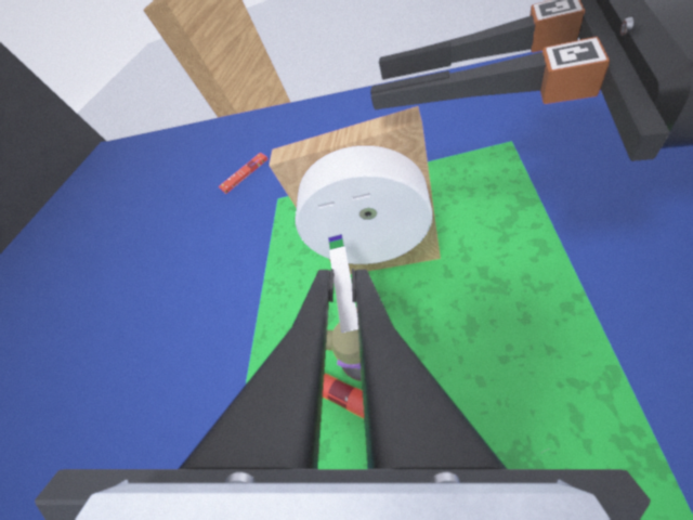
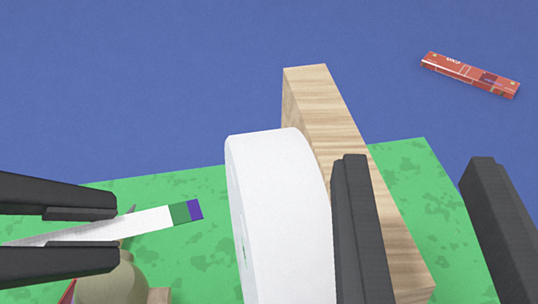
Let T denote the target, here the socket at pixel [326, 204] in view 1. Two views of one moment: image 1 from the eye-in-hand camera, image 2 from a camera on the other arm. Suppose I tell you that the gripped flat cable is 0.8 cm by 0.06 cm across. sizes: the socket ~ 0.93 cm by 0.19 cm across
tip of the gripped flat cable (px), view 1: [335, 236]
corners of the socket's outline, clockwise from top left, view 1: [317, 205], [333, 201], [335, 204], [318, 207]
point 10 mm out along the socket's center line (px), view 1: [325, 218]
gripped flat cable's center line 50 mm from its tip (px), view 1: [347, 313]
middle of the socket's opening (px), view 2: [232, 174]
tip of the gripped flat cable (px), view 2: [200, 208]
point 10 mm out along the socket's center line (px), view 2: [200, 179]
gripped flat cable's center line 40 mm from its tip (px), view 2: [71, 238]
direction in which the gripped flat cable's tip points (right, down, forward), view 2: [0.93, -0.19, 0.31]
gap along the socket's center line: 11.2 mm
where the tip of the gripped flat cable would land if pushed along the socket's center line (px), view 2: [234, 203]
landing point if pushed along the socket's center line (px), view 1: [335, 220]
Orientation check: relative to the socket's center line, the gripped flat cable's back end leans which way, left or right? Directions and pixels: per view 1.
right
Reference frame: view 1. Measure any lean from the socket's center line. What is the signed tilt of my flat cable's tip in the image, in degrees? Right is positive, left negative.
-7°
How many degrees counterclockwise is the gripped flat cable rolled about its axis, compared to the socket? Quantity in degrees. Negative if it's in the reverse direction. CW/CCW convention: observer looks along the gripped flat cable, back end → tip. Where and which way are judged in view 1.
-5
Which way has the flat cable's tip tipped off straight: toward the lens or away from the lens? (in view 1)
Away from the lens, by 8°.
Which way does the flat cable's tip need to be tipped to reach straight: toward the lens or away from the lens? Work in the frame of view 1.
Toward the lens, by 8°.
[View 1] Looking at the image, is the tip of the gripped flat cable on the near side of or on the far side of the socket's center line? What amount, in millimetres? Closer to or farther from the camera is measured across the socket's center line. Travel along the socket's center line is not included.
far side, 12.4 mm
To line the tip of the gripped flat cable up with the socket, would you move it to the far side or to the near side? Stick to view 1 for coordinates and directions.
near side
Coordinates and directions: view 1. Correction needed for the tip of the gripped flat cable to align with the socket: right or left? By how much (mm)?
left, 5.3 mm
